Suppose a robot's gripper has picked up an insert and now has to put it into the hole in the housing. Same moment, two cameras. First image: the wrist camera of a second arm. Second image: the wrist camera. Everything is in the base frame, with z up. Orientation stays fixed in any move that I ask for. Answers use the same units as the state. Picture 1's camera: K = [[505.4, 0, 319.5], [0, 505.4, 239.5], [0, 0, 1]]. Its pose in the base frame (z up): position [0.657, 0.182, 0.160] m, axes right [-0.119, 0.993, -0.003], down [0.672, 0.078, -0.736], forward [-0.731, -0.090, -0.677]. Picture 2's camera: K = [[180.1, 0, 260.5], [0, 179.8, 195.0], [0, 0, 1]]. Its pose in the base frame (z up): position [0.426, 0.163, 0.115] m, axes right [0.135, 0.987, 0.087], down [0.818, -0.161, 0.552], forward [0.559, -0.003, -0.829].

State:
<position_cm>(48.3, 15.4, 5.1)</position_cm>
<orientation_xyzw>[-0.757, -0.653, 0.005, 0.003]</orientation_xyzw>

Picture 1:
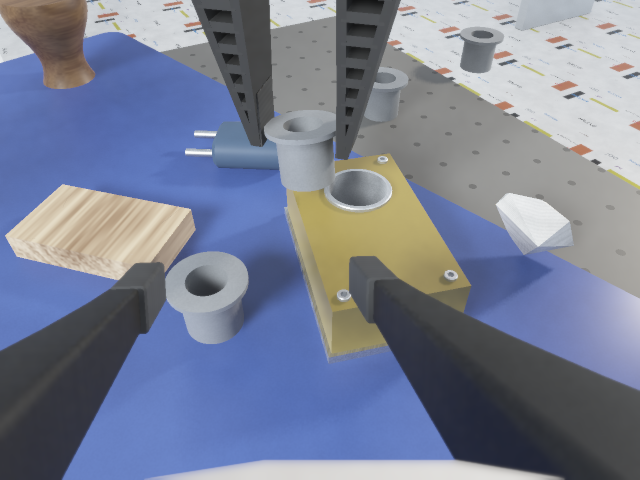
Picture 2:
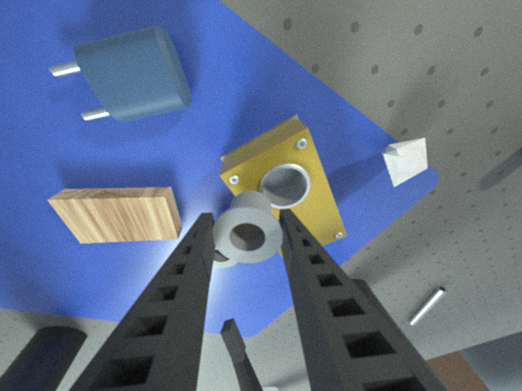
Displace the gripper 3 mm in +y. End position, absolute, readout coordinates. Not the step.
(48.3, 15.7, 5.1)

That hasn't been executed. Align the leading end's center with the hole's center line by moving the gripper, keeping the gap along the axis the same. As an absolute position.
(47.8, 17.5, 5.1)
